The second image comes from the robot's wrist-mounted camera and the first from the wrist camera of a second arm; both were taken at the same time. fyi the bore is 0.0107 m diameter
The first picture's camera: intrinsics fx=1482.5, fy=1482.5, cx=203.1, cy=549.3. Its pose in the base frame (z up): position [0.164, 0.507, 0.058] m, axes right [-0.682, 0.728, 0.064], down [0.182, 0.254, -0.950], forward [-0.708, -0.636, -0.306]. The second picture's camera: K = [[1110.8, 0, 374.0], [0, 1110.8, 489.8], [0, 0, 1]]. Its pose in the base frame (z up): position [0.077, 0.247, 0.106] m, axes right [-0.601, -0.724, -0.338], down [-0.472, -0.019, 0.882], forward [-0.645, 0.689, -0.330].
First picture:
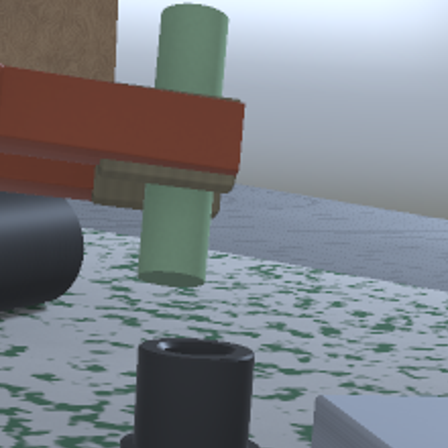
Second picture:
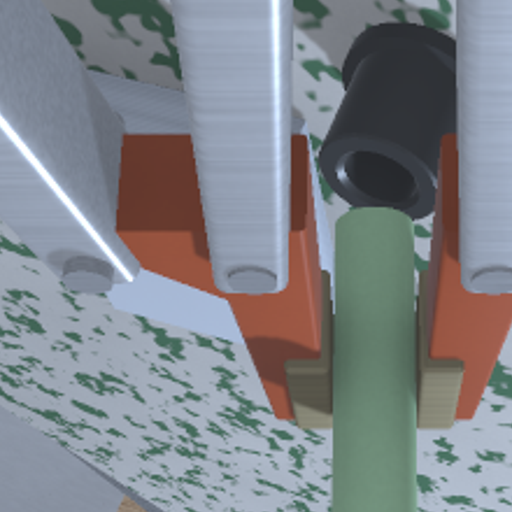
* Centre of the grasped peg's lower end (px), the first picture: (170,279)
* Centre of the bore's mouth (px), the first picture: (196,348)
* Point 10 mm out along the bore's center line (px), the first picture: (200,282)
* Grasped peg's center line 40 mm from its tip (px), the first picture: (194,22)
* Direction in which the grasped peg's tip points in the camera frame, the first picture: [-0.09, 1.00, -0.04]
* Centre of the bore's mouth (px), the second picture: (377,181)
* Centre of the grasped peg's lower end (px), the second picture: (374,227)
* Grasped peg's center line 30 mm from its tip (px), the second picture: (374,444)
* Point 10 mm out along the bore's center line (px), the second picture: (353,239)
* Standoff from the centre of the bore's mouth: 10 mm
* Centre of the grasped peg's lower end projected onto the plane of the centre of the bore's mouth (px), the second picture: (399,168)
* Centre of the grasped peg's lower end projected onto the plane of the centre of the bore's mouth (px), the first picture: (167,343)
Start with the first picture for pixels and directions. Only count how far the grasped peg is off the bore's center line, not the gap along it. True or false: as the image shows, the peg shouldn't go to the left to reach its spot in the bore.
True
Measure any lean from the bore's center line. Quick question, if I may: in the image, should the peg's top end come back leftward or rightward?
It should come back 2° leftward.
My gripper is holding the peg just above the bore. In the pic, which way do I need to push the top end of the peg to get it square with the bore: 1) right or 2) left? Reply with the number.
2
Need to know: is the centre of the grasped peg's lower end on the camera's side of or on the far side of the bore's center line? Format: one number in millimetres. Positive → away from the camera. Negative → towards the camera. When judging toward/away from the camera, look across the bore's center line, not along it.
2
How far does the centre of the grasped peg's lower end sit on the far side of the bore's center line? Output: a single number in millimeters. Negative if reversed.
2
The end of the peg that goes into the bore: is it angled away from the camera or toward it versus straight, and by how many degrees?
Toward the camera, 20°
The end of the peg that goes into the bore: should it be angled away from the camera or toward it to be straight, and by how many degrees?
Away from the camera, 20°
